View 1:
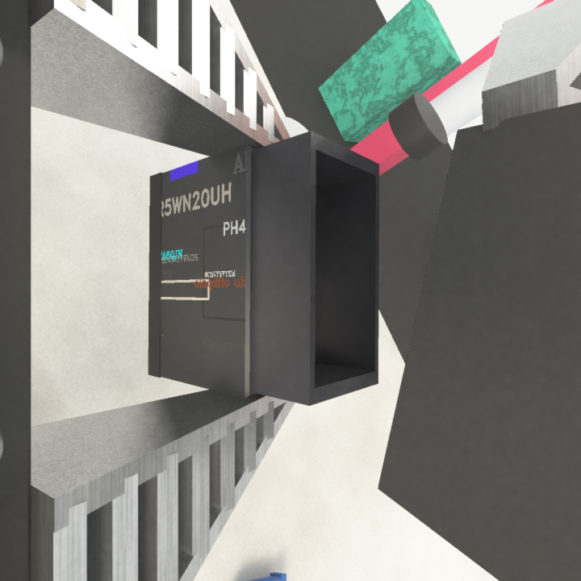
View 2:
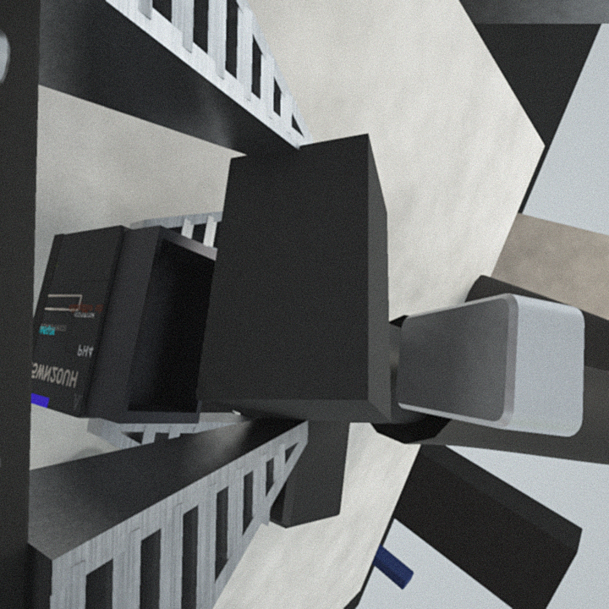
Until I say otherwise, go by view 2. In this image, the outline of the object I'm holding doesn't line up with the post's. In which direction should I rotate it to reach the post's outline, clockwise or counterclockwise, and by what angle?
Counterclockwise, 8°.

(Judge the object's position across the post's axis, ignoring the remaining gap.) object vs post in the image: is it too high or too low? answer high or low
high

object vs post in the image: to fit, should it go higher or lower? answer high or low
low

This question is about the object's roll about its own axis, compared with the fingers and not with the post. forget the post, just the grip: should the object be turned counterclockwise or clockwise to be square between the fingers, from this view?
counterclockwise

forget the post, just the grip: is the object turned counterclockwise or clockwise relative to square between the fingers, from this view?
clockwise

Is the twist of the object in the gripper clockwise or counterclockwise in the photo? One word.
clockwise

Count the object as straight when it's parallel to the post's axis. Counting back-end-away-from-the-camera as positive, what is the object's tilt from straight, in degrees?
17 degrees

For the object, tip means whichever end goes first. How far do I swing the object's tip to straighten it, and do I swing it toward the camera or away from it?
17°, away from the camera

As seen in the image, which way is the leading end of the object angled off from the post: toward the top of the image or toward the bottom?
bottom
